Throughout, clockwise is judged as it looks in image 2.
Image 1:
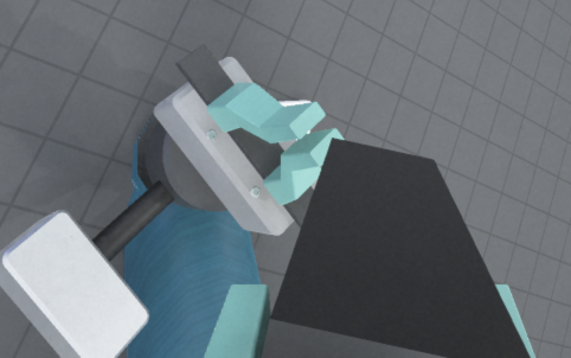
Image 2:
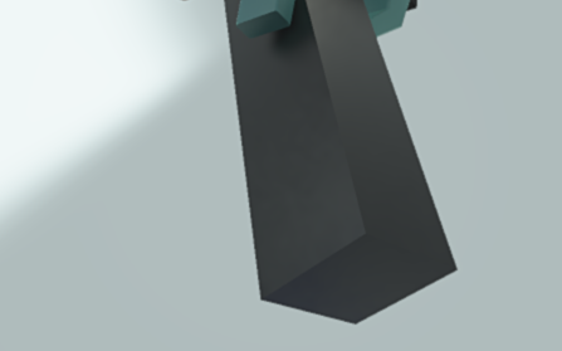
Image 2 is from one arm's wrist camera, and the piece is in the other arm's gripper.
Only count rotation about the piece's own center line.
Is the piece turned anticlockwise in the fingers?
Yes
